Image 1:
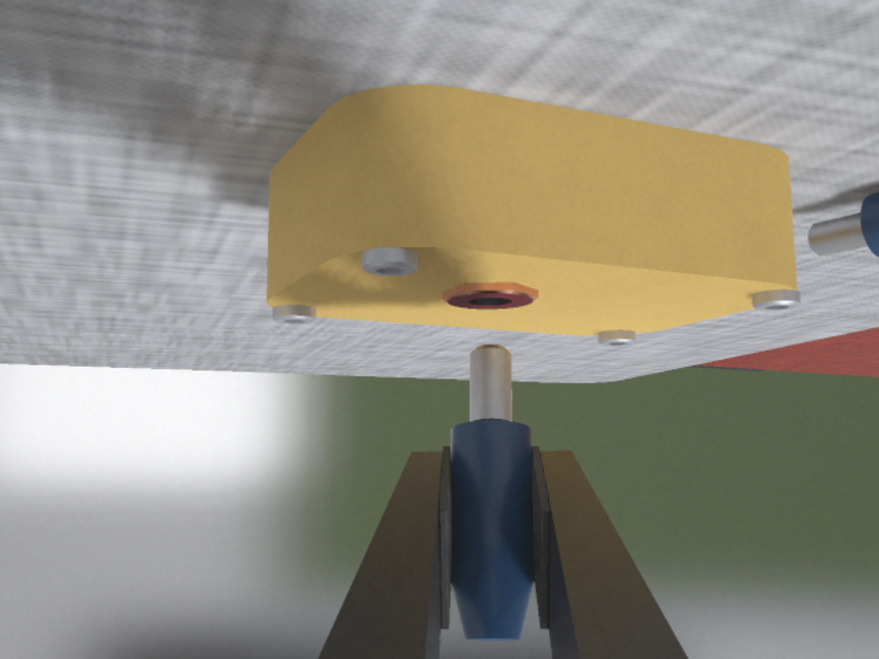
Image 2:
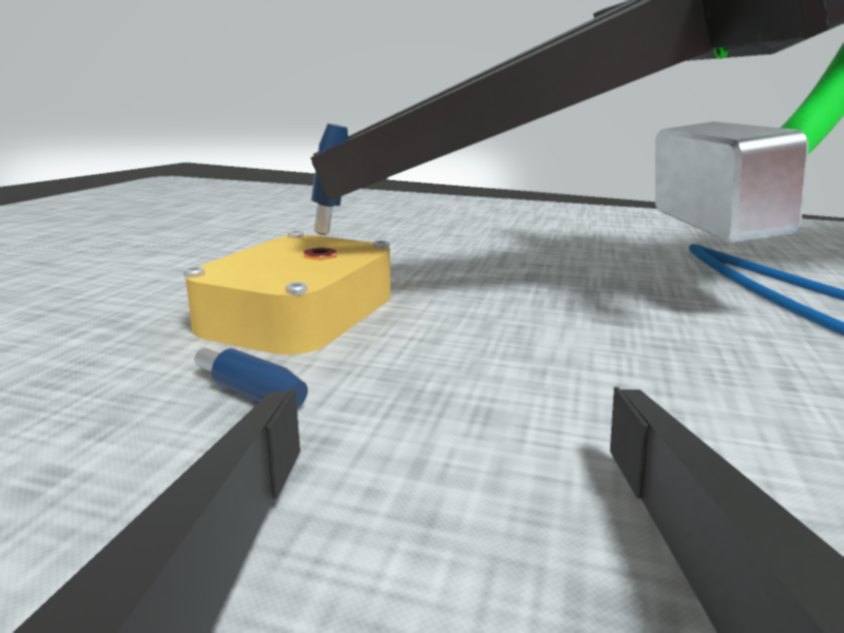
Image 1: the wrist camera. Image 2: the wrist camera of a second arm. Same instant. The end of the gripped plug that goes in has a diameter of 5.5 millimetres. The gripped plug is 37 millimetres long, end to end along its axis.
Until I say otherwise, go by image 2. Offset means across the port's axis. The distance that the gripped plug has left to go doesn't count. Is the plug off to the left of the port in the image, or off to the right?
It's off to the right.
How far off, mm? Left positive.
-1 mm
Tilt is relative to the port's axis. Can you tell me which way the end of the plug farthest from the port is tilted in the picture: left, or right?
Right
